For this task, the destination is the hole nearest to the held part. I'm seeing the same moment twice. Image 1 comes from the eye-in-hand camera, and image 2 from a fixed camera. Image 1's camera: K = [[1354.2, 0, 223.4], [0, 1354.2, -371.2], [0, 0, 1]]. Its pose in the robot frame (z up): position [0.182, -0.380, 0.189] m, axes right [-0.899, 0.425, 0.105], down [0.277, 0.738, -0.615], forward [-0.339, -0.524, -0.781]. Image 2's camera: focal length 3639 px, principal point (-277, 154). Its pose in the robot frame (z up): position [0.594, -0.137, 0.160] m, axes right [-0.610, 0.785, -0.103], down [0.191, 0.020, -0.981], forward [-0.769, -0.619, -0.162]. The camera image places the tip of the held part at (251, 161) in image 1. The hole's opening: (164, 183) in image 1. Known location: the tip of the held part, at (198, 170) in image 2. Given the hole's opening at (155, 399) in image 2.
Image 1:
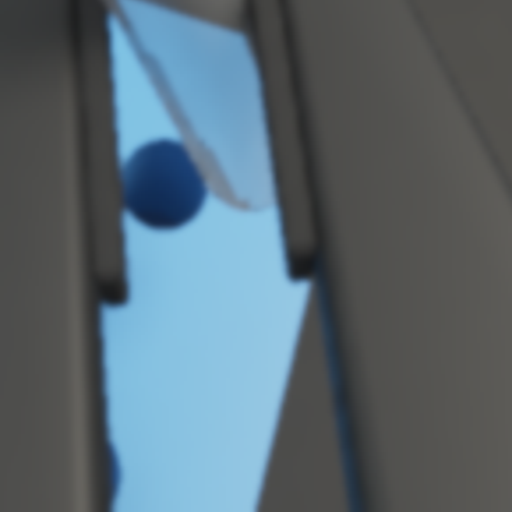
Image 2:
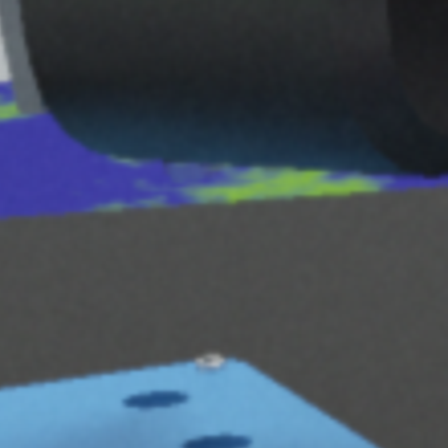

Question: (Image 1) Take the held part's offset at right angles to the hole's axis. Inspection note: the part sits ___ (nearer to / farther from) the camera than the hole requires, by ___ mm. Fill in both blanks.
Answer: Nearer to, 5.6 mm
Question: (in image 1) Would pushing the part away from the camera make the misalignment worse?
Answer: No
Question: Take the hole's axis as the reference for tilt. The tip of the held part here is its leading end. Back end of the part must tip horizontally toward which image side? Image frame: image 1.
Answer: Right
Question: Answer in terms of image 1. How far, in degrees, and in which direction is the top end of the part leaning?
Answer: 13.5° to the left
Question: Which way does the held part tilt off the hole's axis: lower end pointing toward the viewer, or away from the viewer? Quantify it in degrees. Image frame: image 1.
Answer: away, 4.9°
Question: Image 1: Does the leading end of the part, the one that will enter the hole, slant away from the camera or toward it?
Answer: away
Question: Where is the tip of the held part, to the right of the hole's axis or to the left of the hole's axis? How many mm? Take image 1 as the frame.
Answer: right, 7.6 mm
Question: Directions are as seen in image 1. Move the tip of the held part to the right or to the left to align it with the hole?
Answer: left
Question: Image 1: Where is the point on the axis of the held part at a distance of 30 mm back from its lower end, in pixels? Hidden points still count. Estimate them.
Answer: (197, 38)
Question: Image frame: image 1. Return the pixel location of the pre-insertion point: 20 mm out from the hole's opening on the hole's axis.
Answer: (178, 125)
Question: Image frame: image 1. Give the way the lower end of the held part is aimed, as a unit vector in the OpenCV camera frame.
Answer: [0.14, 0.60, 0.78]
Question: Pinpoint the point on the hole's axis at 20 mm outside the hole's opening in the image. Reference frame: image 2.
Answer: (144, 266)
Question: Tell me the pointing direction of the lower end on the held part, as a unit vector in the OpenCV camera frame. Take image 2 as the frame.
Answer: [0.31, 0.91, 0.27]
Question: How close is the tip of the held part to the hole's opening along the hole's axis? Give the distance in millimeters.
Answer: 34.0 mm
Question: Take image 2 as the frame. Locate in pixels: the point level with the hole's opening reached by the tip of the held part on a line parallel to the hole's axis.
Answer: (217, 400)
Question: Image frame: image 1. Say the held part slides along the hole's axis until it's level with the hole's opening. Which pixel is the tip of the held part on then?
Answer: (213, 258)
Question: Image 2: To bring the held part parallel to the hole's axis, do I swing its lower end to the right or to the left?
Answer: left
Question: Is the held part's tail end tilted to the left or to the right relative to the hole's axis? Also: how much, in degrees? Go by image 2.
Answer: left, 11.6°
